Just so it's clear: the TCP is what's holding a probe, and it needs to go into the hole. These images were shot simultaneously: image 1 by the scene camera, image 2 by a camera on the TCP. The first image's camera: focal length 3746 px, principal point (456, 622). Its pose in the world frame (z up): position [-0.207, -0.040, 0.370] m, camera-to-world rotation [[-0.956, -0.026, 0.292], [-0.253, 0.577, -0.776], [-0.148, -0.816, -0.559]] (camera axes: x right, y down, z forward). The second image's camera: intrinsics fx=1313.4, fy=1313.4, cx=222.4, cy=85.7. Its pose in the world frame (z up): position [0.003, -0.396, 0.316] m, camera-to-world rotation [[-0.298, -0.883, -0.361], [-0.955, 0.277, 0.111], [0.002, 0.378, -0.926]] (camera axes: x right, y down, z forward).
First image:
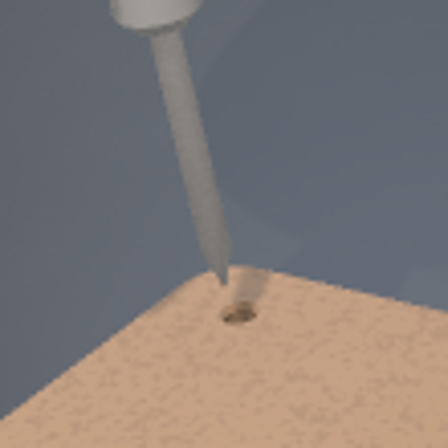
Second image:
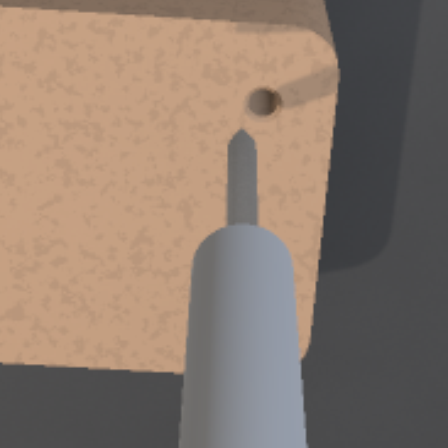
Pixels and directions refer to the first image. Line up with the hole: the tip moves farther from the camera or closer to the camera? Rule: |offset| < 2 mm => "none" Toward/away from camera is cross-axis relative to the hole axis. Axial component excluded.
Farther

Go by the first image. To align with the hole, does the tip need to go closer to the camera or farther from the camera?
Farther

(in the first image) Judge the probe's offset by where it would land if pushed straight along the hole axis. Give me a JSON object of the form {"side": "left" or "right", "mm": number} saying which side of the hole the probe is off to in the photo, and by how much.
{"side": "left", "mm": 1.0}

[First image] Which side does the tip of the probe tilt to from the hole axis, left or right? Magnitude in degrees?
Right, 1°
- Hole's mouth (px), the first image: (239, 313)
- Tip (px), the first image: (224, 285)
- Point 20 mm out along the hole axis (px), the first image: (206, 155)
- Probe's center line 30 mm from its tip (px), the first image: (166, 43)
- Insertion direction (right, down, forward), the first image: [0.15, 0.82, 0.56]
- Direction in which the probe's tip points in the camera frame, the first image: [0.17, 0.81, 0.56]
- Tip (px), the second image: (242, 130)
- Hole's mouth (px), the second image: (263, 104)
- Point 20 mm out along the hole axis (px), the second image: (268, 175)
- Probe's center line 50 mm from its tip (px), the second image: (242, 359)
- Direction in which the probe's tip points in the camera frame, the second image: [0.01, -0.36, 0.93]
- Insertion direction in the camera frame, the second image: [0.00, -0.38, 0.93]
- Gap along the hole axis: 5.3 mm
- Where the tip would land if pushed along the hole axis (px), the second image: (241, 112)
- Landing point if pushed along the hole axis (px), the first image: (233, 326)

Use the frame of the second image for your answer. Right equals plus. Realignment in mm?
2.8 mm

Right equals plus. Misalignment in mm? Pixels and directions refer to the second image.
-2.8 mm
